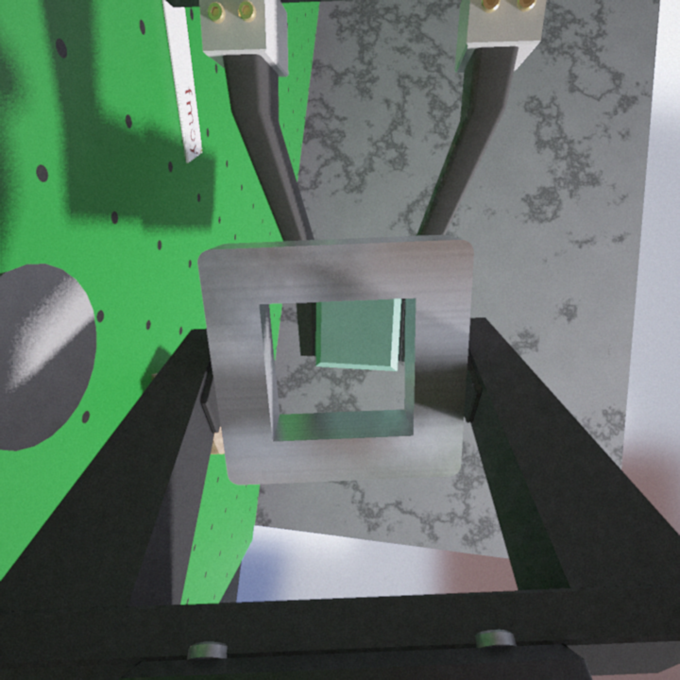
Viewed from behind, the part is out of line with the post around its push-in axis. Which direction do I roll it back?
Clockwise
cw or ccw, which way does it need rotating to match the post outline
cw
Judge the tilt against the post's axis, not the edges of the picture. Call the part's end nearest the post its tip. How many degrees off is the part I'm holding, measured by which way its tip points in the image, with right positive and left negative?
-8.1°
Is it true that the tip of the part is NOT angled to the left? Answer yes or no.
no
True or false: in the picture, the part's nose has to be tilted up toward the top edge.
False
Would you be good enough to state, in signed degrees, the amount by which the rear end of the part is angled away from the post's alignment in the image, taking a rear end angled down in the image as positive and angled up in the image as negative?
+5.5°
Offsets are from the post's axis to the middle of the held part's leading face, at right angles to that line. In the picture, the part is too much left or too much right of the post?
Too much left
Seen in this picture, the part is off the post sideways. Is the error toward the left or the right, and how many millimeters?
Toward the left, 2 mm
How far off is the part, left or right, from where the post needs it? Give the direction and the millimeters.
2 mm left
